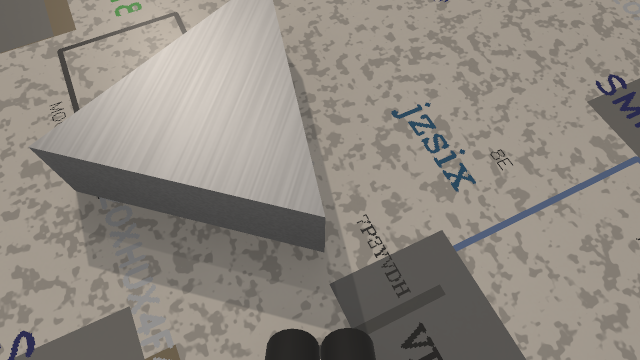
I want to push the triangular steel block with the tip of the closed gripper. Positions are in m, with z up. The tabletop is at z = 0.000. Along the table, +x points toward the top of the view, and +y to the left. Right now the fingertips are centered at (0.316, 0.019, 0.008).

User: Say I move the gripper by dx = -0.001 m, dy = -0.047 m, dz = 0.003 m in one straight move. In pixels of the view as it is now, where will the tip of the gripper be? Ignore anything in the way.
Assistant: (555, 353)

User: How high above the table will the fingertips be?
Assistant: 0.010 m

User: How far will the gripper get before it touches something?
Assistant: All the way

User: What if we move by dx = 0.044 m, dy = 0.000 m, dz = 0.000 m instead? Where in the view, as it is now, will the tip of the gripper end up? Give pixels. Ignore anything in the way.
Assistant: (320, 161)
